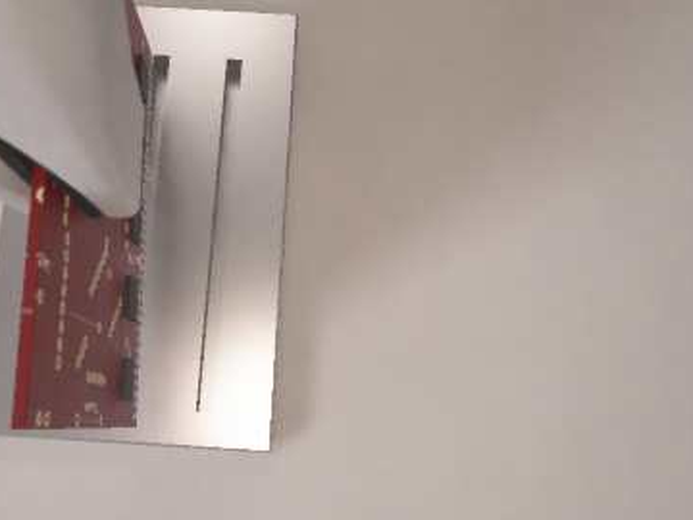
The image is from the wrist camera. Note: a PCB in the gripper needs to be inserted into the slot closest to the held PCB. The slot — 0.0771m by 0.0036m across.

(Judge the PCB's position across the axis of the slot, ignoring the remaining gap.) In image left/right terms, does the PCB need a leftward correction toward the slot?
Yes
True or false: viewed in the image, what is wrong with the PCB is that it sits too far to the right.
True
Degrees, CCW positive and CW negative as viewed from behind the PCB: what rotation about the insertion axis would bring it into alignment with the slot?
-4°
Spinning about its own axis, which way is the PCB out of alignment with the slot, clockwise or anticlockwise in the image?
It's out anticlockwise.
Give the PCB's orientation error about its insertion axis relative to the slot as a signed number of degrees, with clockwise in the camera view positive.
-4°
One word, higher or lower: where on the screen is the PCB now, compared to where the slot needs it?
lower
